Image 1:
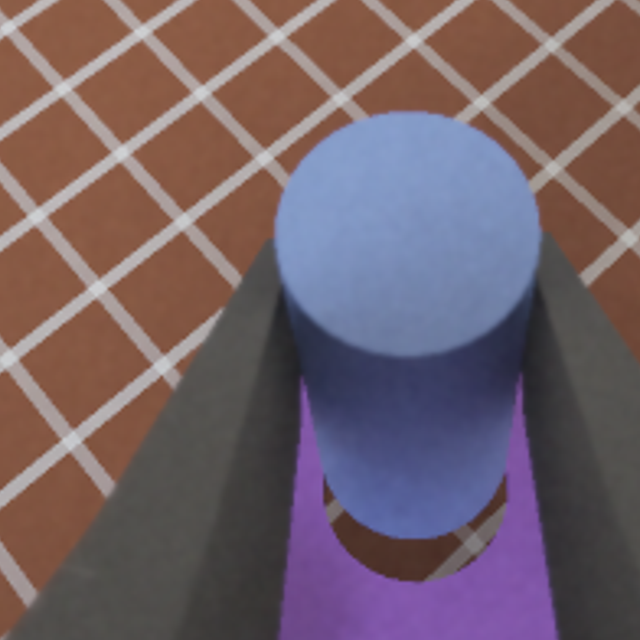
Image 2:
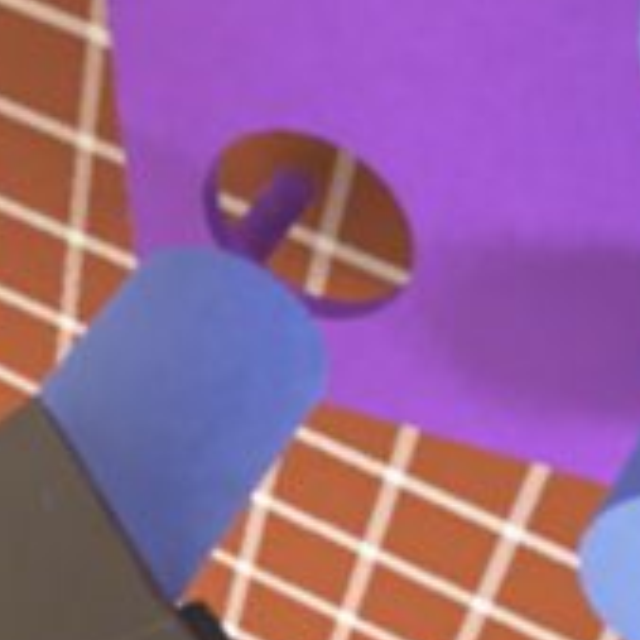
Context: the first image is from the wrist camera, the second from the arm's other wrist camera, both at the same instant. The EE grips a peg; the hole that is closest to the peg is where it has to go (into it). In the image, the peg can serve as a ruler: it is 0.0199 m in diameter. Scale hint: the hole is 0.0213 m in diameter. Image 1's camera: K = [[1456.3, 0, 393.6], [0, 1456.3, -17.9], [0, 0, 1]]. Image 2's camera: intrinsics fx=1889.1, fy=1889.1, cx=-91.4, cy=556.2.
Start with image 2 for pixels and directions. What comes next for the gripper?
It's lined up and straight, so guide it straight in.
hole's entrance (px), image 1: (415, 484)
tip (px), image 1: (413, 440)
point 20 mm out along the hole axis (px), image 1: (414, 429)
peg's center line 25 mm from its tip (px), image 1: (411, 357)
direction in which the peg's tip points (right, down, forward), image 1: [0.02, 0.56, 0.83]
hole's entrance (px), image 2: (305, 227)
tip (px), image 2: (224, 338)
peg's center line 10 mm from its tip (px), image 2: (169, 410)
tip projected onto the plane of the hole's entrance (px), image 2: (306, 228)
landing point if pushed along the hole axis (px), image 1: (414, 484)
